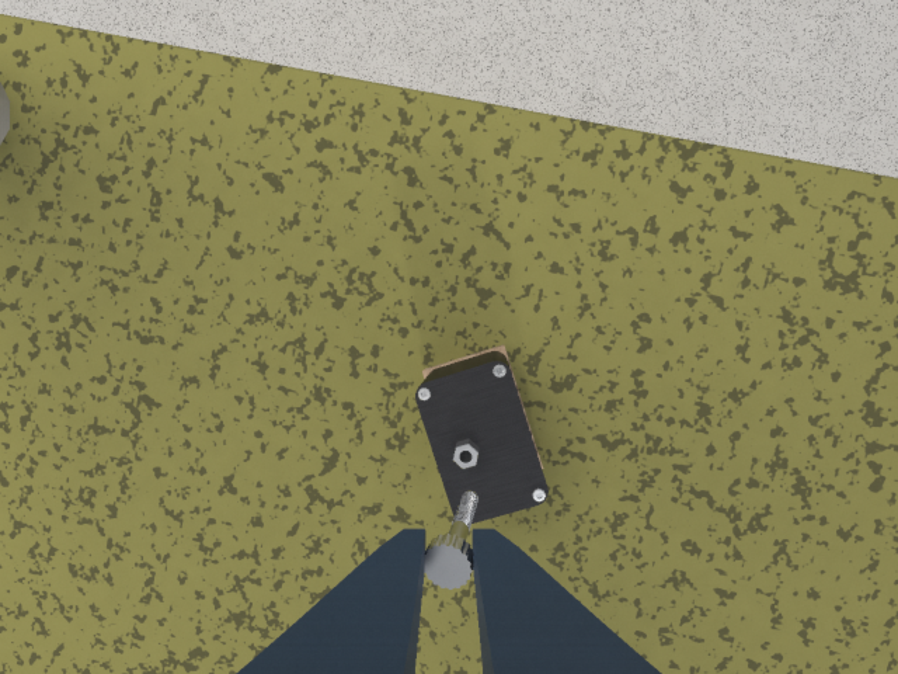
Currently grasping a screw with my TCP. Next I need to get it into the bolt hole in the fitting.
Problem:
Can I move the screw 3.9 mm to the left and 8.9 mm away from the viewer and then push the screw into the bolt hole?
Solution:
No. Tilt the screw's rear end 7° to the right and 9° toward the viewer, pivoting on its leading end. Then make that move, and guide it straight in.
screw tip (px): (470, 498)
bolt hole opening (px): (465, 456)
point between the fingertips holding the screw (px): (449, 545)
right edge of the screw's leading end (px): (478, 499)
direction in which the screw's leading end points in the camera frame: [0.22, -0.21, 0.95]
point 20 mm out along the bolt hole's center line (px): (463, 469)
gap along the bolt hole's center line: 74.8 mm
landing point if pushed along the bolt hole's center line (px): (475, 440)
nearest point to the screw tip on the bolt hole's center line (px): (456, 520)
